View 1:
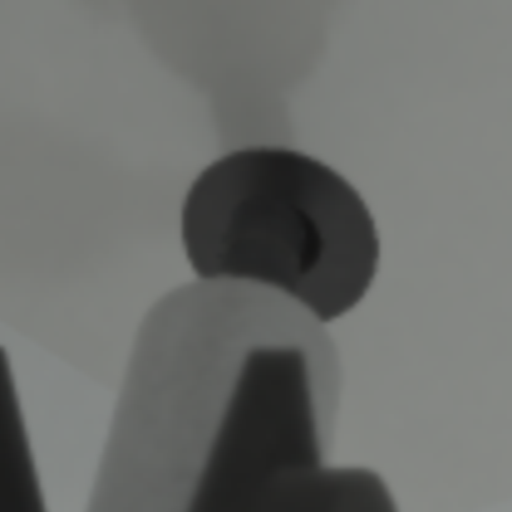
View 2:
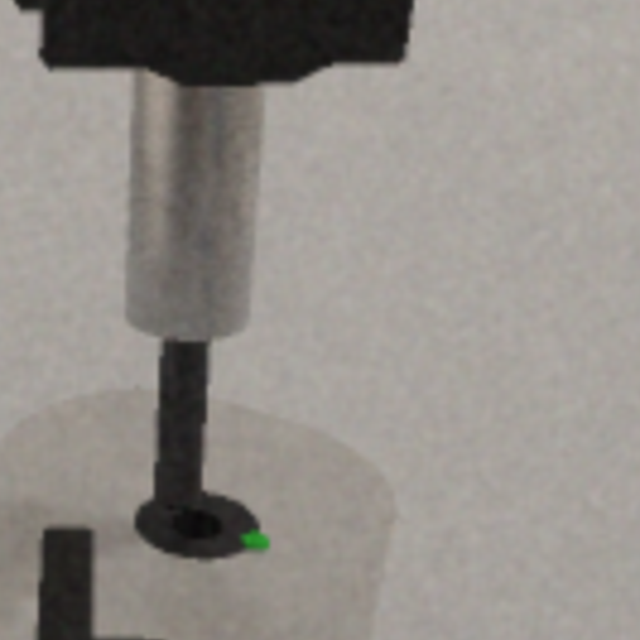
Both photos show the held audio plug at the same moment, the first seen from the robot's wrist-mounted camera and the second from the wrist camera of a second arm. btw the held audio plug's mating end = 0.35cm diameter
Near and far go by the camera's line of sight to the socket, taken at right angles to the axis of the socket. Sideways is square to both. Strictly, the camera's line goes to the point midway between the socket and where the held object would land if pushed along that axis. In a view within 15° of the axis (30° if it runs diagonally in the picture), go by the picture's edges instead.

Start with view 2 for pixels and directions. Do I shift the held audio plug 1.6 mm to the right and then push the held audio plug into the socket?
Not yet. Tilt the held audio plug's rear end 2 degrees to the right and 5 degrees toward the viewer, pivoting on its tip. Then make that move, and push it straight in.
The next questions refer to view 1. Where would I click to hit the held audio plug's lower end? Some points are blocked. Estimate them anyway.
[267, 225]
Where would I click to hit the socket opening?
[280, 239]
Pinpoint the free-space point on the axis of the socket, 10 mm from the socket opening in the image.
[240, 341]
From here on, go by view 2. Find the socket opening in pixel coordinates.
[197, 524]
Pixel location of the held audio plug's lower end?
[177, 502]
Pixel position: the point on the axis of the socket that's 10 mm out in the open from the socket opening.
[210, 402]
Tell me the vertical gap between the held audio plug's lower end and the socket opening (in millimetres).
2.0 mm
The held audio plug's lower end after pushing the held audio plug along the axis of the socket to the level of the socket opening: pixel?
[174, 526]
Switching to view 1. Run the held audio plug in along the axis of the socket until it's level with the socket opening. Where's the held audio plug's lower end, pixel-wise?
[274, 206]
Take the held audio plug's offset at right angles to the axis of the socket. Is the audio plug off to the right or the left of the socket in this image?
The left
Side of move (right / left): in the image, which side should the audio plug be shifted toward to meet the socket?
Right
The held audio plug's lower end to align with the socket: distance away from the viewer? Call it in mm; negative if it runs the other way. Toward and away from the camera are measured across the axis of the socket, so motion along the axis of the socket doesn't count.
1.5
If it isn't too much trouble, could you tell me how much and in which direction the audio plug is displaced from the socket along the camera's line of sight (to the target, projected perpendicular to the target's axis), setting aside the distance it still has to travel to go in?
1.5 mm toward the camera
